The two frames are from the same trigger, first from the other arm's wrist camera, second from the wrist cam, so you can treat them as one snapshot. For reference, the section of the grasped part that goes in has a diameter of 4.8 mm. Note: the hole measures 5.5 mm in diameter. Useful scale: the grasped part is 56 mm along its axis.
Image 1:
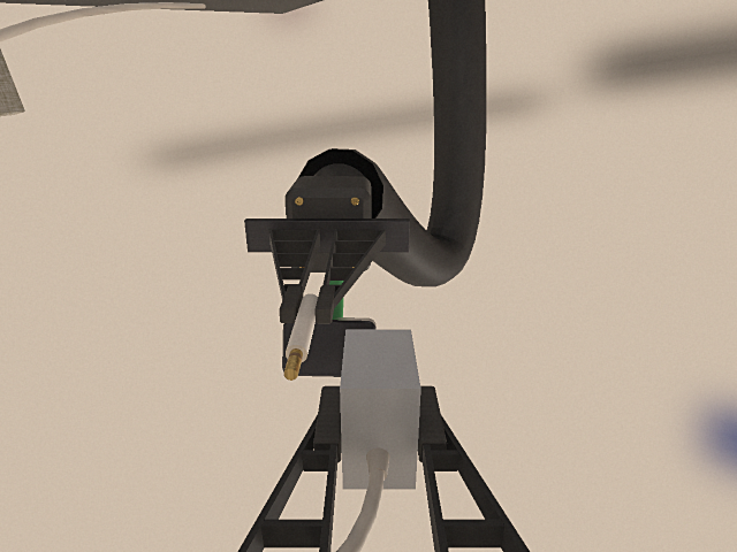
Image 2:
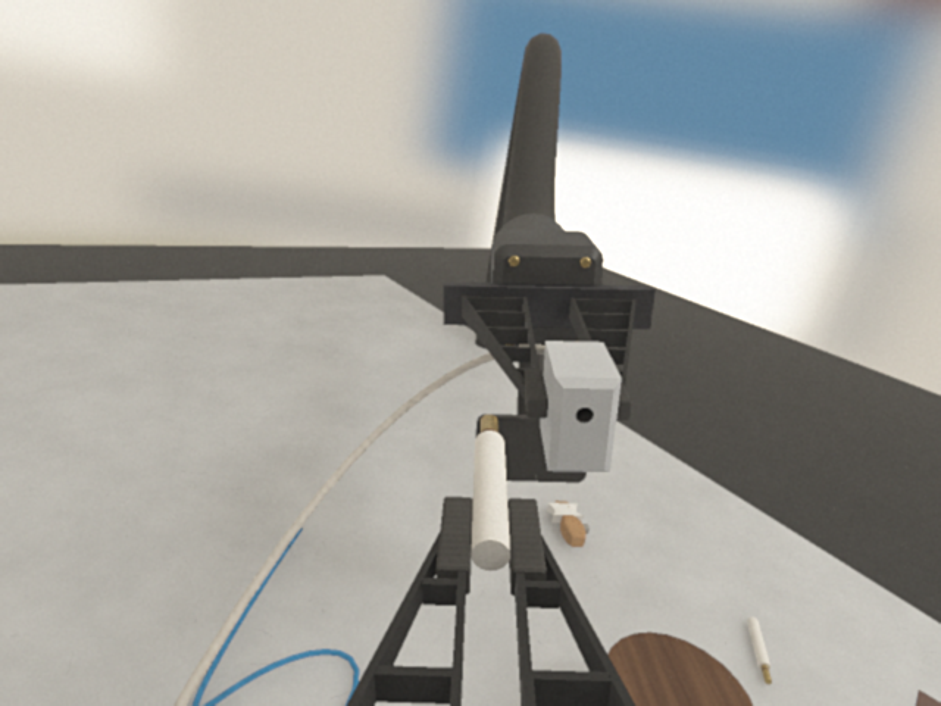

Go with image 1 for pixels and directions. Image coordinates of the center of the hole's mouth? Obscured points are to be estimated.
(376, 384)
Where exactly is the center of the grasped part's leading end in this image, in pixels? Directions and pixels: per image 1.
(290, 374)
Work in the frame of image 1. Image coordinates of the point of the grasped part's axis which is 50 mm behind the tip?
(309, 307)
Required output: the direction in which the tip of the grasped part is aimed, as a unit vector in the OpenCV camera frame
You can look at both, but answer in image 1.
[0.00, 0.39, -0.92]
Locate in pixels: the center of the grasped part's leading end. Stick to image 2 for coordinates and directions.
(489, 420)
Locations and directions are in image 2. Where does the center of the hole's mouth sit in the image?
(584, 415)
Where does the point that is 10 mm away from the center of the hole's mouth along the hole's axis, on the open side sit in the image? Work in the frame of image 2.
(590, 432)
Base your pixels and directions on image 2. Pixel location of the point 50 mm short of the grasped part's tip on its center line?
(490, 536)
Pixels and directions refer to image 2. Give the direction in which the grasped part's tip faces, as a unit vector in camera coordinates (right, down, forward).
[0.02, -0.38, 0.92]
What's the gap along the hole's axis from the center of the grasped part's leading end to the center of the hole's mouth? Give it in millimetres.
5.6 mm
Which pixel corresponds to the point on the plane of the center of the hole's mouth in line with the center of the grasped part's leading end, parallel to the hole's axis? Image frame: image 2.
(489, 411)
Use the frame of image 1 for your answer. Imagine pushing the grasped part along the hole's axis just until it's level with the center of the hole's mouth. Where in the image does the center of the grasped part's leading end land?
(288, 384)
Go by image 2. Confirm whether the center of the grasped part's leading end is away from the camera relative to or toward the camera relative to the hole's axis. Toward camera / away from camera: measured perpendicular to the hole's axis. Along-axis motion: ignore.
toward
